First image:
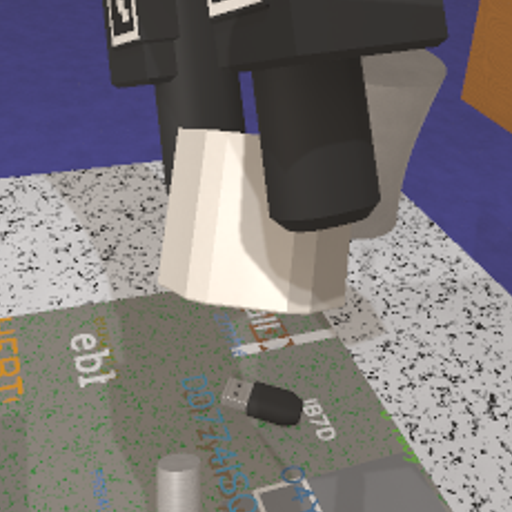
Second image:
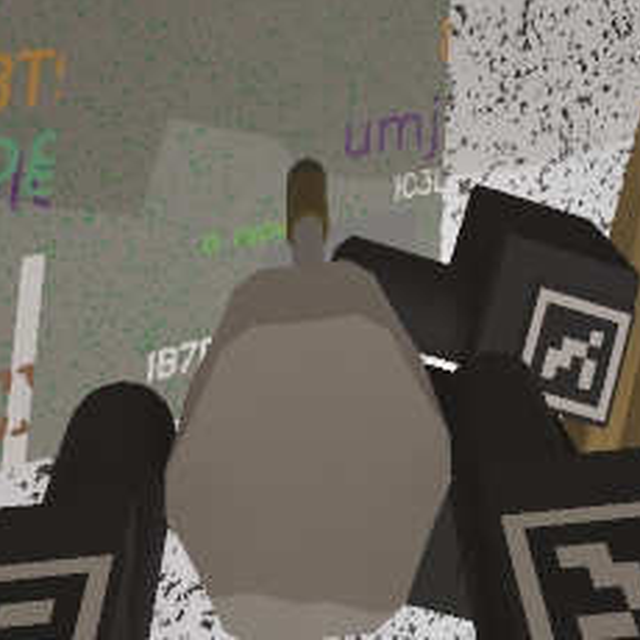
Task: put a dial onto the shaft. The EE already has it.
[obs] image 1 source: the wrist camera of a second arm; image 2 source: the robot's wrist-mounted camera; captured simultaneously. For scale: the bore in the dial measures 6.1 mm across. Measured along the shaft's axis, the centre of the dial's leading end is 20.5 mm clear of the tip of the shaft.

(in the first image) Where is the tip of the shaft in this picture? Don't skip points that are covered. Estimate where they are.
(178, 462)

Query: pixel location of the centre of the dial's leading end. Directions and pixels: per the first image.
(250, 294)

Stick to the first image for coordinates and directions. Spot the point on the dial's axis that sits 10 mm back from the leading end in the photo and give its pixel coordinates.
(258, 224)

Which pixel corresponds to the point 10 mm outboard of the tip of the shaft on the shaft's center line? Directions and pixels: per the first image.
(178, 384)

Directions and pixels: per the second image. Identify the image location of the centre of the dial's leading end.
(307, 387)

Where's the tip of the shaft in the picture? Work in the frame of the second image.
(312, 402)

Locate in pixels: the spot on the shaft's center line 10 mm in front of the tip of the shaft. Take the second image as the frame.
(313, 446)

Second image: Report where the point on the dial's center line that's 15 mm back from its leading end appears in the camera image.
(309, 440)

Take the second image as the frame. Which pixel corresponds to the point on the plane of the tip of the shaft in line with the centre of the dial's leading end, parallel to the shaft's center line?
(306, 307)

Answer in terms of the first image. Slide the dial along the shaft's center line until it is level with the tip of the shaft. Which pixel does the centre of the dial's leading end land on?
(253, 442)

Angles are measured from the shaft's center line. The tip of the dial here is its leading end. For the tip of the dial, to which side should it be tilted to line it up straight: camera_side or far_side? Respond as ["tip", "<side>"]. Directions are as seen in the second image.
["tip", "camera_side"]

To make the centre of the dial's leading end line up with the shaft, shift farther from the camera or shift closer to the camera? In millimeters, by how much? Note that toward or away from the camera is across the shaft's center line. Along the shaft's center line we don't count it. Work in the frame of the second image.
11.7 mm farther
